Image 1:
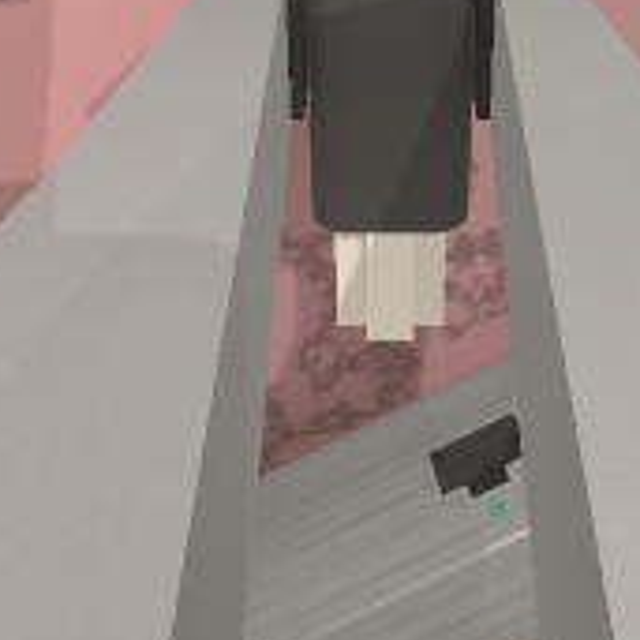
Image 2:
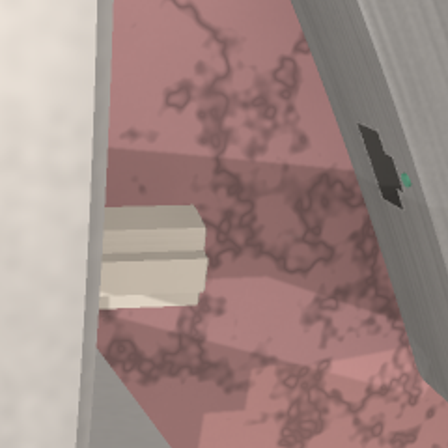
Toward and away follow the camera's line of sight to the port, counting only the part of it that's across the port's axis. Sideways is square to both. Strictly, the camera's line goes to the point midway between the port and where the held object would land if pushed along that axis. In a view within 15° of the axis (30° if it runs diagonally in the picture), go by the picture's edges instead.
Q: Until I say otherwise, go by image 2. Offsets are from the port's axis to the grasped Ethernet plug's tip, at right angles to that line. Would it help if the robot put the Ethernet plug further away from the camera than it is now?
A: Yes
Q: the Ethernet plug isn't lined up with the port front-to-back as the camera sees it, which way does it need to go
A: back, away from the camera
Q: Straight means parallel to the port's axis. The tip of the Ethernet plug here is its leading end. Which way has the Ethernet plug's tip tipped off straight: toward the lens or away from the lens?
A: Away from the lens, by 8.6°.
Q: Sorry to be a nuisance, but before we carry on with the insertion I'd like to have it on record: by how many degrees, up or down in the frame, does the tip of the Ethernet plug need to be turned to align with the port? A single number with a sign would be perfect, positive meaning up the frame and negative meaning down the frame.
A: +22.6°
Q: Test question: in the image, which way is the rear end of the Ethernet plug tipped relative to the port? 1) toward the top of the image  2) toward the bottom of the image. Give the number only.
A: 1
